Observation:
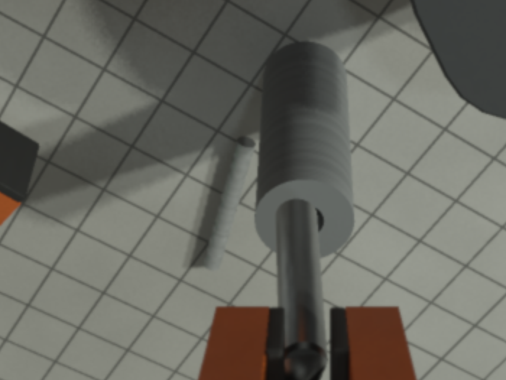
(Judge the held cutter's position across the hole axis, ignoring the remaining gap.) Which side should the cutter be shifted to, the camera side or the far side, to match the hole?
The far side, 12.6 mm.
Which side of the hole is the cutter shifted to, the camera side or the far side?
The camera side, 12.6 mm.
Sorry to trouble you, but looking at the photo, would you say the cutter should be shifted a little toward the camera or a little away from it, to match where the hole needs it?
away
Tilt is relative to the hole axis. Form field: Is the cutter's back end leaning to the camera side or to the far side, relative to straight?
The back end leans 2° to the camera side.
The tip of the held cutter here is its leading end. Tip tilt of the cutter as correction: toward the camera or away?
As correction, the tip should be tilted 2° toward the camera.
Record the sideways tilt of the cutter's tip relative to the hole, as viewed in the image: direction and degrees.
Left, 2°
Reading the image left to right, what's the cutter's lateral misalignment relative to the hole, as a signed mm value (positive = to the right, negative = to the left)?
-1.5 mm
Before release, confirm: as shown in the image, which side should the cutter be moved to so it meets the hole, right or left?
Right
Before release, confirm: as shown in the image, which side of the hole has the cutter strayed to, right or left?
Left
